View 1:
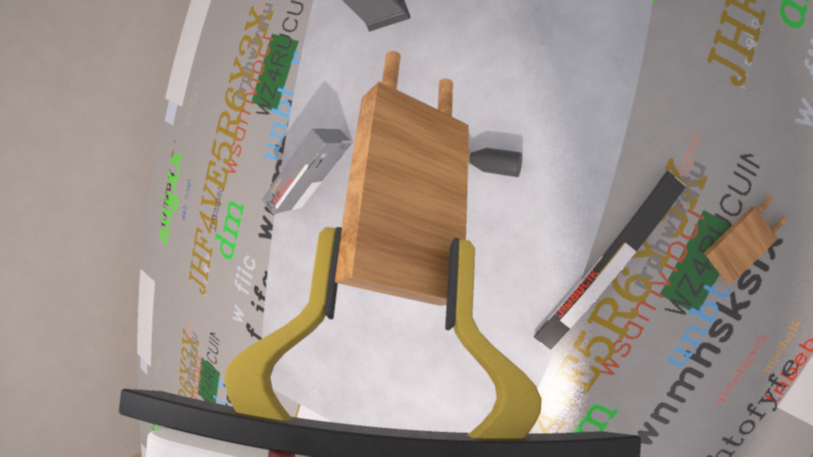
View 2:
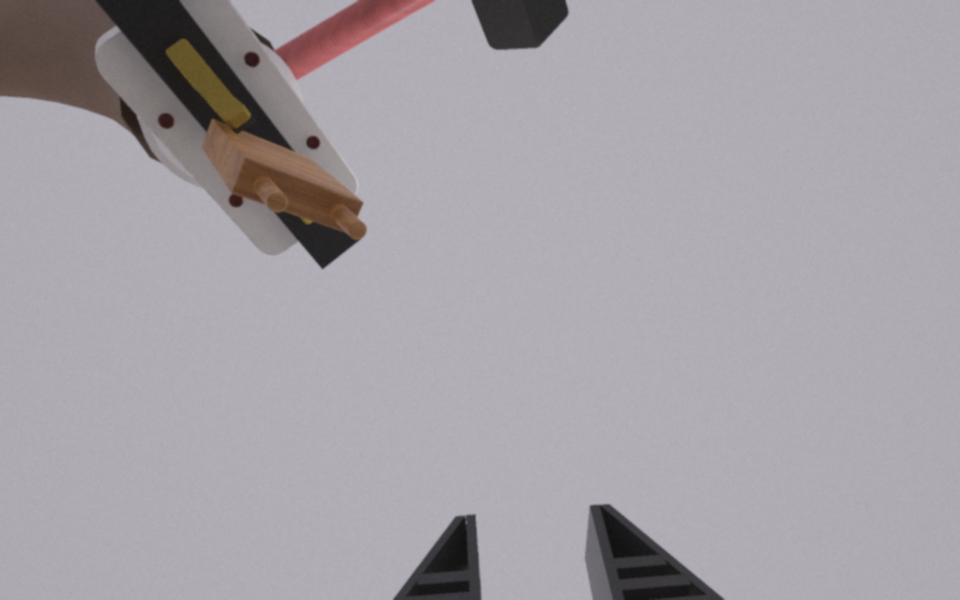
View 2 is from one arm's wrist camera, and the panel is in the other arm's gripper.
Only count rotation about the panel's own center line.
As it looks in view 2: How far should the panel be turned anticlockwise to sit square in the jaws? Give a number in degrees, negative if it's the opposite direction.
-31
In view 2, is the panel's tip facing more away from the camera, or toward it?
Toward
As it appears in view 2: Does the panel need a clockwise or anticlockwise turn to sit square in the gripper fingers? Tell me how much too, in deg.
31° clockwise
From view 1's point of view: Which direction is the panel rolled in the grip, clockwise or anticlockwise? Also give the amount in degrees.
31° clockwise
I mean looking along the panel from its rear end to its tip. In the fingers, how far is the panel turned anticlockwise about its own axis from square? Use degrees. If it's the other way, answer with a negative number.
-31
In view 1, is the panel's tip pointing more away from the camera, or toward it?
Away
